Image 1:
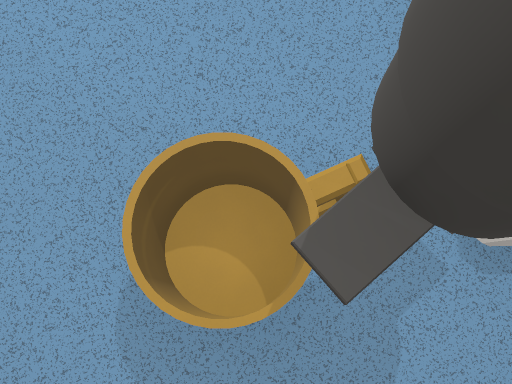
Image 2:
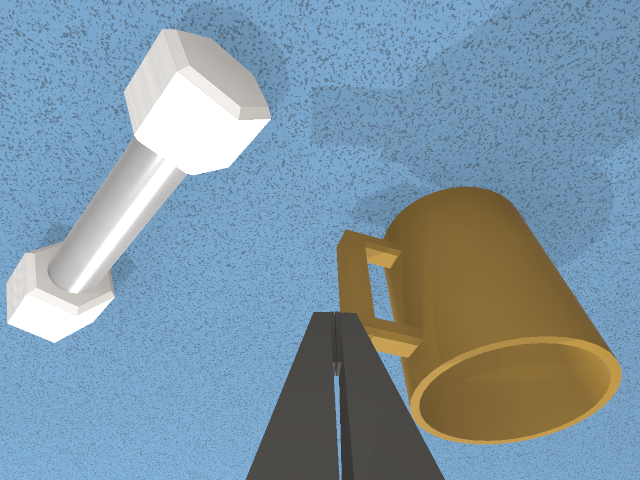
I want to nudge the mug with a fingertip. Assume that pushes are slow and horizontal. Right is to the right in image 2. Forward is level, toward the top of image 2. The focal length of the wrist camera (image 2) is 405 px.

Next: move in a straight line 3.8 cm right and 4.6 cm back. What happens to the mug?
It slides, and turns counterclockwise by about 20° (seen from above).

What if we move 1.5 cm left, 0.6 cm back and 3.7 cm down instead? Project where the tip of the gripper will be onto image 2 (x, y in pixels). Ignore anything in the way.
(292, 257)

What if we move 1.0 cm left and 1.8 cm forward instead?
(300, 277)

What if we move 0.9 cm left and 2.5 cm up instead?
(302, 387)
